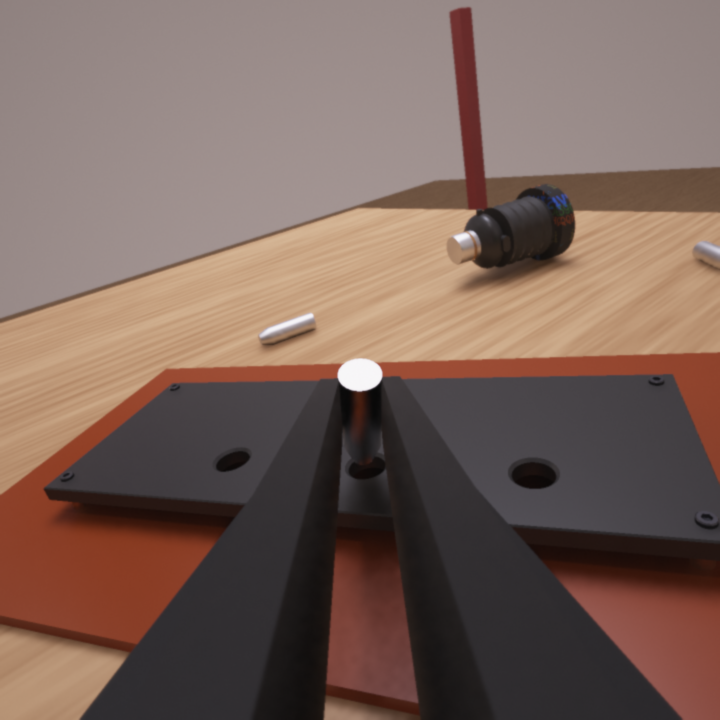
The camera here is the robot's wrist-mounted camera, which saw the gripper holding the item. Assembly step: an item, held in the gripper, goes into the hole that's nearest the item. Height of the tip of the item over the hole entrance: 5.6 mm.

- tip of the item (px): (362, 455)
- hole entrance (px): (366, 465)
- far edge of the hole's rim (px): (364, 454)
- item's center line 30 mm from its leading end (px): (360, 380)
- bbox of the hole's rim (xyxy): [347, 453, 385, 477]
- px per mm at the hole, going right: 3.5
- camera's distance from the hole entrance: 15.1 cm
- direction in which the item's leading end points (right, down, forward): [0.02, 0.72, 0.70]
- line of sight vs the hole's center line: 54 degrees
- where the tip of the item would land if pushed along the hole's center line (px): (366, 471)

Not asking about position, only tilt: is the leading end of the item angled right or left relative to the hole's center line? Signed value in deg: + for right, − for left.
-6

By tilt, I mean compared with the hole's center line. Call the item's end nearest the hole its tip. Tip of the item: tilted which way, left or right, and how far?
6° to the left

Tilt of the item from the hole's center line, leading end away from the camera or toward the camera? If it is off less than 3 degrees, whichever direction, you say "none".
away

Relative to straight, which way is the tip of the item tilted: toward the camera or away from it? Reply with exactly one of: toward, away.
away

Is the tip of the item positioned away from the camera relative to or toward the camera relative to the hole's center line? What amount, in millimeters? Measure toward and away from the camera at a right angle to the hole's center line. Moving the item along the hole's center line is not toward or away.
toward, 3 mm
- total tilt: 21 degrees
